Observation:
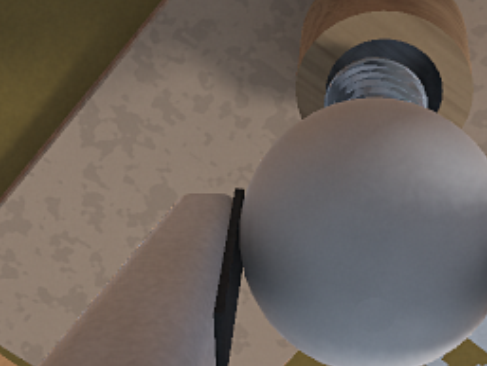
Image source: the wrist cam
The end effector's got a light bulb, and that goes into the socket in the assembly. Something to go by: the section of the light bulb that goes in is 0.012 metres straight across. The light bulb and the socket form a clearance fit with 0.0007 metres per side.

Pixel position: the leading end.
[375, 101]
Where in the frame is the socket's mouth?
[384, 91]
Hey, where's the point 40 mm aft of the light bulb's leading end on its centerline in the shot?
[374, 312]
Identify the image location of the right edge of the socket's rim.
[442, 91]
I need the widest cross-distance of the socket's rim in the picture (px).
117 px
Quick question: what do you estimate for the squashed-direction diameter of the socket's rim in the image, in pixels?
103 px
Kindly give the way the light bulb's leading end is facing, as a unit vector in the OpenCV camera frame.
[0.02, -0.40, 0.92]
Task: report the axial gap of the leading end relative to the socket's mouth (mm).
1 mm
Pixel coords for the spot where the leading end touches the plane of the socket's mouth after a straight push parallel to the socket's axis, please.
[375, 96]
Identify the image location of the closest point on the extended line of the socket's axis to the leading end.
[384, 96]
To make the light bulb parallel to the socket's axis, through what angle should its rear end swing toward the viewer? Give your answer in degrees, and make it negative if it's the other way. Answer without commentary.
0
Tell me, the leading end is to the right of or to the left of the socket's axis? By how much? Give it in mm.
left, 1 mm
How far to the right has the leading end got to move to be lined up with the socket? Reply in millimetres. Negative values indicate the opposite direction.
+1
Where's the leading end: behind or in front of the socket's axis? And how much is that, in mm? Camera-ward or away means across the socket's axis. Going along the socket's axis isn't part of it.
behind, 1 mm
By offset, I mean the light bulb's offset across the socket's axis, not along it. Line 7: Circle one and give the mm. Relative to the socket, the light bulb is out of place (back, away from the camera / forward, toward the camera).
Back, away from the camera, 1 mm
